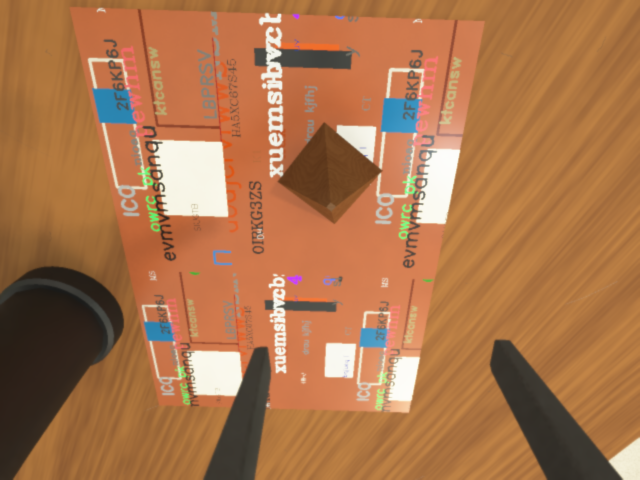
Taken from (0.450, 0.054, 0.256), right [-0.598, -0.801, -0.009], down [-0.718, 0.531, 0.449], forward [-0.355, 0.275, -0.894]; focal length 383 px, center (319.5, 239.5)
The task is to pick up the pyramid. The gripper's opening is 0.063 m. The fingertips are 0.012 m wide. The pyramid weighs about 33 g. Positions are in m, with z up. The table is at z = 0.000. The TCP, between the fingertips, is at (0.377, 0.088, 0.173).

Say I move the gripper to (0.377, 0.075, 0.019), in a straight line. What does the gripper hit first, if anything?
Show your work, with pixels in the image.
Path of the gripper's tip: (379, 356) to (366, 172)
Height above the table: 0.173 m to 0.019 m
After 0.133 m, a finger hits the pyramid at (313, 197).
Answer: The pyramid

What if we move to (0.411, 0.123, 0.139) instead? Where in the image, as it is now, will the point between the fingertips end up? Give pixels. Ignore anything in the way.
(233, 274)

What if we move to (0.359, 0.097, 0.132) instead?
(373, 320)

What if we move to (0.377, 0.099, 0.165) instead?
(348, 352)

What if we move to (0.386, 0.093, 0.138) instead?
(342, 278)

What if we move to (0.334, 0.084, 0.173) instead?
(463, 431)

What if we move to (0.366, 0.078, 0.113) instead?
(395, 258)

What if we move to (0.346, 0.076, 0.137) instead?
(436, 324)
